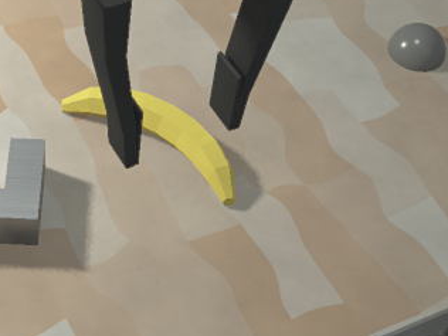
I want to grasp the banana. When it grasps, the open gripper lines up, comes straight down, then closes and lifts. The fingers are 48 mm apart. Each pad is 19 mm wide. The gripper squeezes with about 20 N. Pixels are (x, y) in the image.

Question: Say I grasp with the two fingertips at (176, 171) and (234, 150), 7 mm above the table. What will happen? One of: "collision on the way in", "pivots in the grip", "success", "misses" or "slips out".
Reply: success
